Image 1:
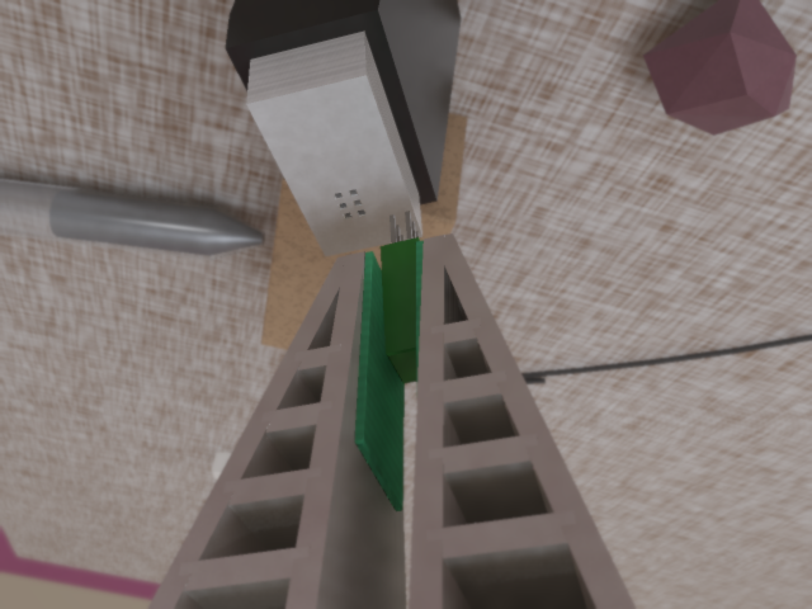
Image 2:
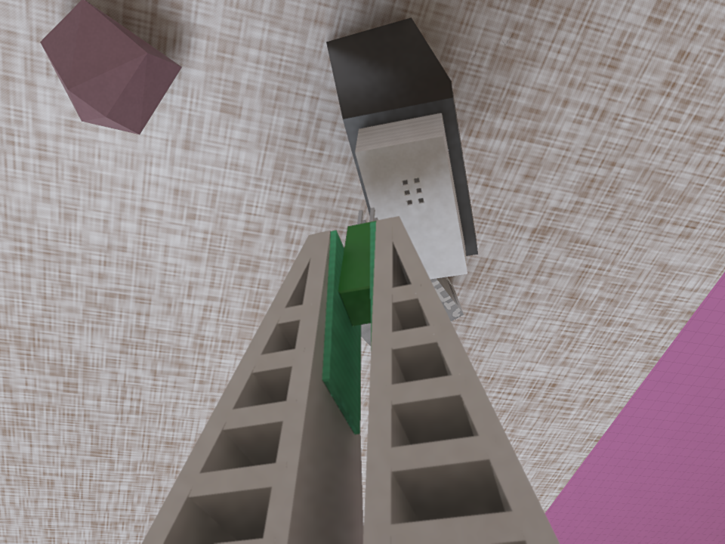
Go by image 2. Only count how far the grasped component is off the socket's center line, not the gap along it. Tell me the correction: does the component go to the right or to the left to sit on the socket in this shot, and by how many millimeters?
To the right, 8.7 millimeters
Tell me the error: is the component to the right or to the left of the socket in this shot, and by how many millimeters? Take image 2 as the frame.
To the left, 8.7 millimeters
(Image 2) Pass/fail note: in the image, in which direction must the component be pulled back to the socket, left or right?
Right
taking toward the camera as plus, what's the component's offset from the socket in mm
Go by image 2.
-2.8 mm
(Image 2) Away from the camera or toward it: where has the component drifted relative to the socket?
Away from it
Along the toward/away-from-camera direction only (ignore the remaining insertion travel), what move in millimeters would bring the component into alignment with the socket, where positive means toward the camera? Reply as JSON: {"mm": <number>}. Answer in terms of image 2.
{"mm": 2.8}
